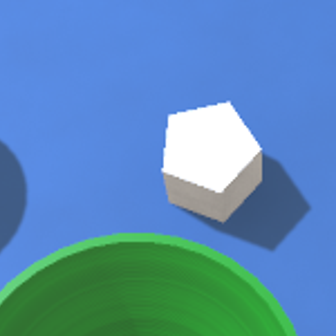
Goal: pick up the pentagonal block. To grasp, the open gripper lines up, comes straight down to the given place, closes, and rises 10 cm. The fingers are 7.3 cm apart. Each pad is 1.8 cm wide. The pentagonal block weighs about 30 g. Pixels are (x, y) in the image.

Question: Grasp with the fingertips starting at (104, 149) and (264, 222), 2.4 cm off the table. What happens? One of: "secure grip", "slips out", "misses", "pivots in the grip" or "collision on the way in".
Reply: secure grip
